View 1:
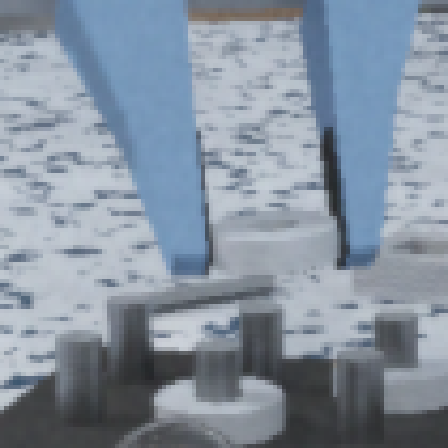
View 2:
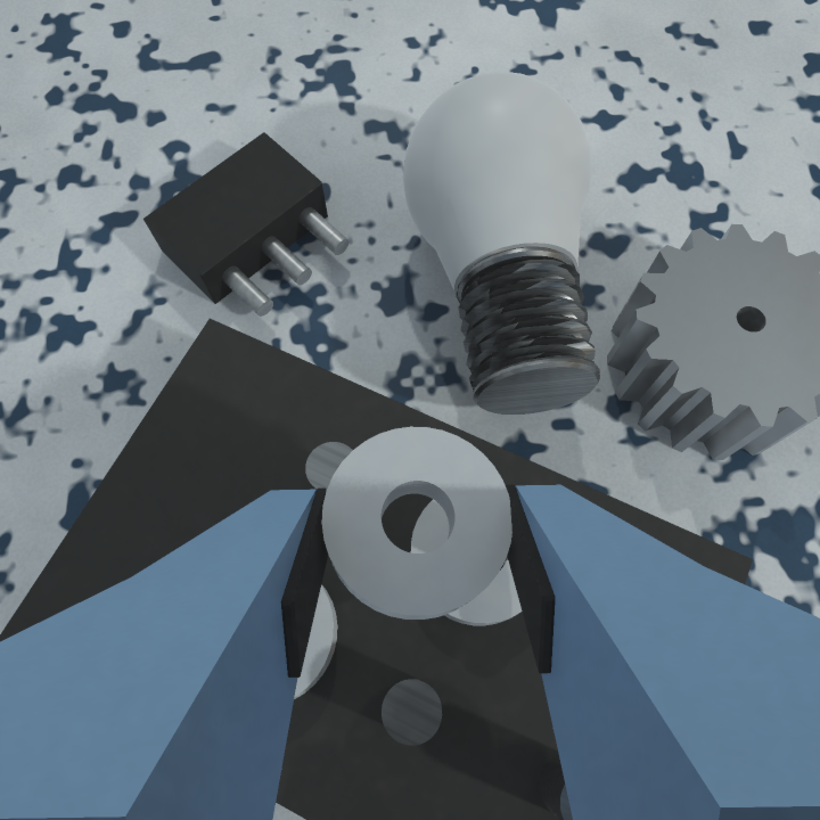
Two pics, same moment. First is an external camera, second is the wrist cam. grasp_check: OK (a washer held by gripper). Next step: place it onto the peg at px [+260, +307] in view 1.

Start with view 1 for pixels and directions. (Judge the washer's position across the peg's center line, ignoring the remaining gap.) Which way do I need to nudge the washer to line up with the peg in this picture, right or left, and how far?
Left, 3.0 mm
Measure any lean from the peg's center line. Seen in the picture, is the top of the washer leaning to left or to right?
left
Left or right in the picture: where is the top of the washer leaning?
Left
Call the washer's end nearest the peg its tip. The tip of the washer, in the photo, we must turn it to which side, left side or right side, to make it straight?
left
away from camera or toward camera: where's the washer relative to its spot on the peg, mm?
toward camera, 23.7 mm
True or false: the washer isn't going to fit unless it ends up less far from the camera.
False
